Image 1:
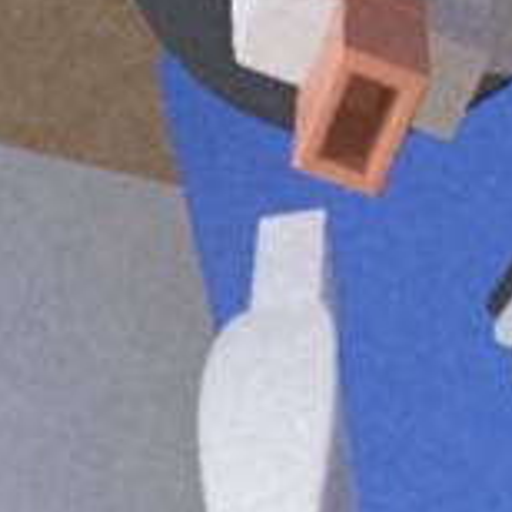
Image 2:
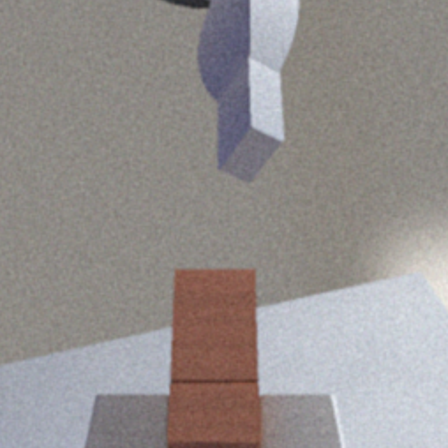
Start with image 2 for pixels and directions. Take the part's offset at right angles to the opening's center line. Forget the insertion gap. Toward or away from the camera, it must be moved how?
Toward the camera

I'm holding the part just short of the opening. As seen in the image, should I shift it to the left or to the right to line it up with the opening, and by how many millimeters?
To the left, 4.8 mm

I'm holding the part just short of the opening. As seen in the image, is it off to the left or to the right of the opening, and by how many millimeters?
To the right, 4.8 mm
